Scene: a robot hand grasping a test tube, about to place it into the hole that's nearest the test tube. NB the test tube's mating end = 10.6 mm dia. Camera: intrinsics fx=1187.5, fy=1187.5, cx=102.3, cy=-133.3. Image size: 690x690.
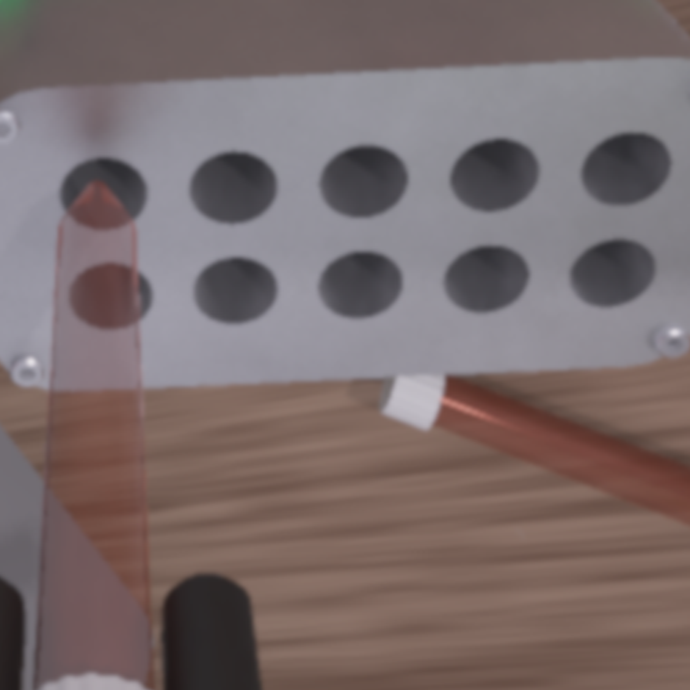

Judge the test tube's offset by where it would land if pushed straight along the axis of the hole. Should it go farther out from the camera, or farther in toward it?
Farther out from the camera, 4.8 mm.
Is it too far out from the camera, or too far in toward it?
Too far in toward the camera, 4.8 mm.
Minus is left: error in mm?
-0.9 mm
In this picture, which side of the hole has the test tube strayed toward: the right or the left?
It has strayed toward the left.
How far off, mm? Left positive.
0.9 mm
